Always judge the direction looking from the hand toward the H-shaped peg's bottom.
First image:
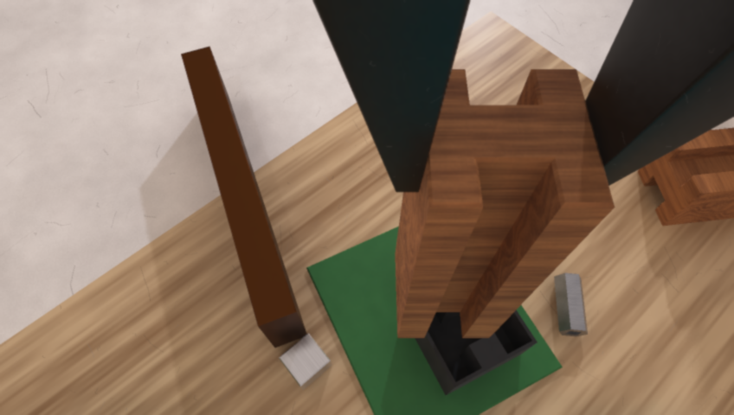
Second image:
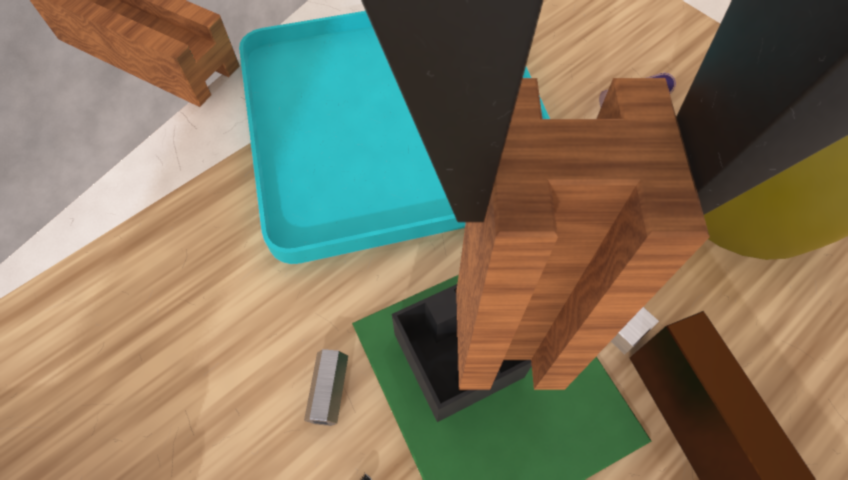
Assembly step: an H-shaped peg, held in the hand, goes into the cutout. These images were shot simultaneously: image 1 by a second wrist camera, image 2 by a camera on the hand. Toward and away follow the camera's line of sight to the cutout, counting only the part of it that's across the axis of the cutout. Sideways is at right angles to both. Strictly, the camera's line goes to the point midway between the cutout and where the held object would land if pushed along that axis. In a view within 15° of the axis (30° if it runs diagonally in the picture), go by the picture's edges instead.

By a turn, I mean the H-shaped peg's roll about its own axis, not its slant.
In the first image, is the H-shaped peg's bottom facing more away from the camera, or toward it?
away
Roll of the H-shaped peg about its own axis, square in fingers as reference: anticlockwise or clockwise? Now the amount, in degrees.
0°
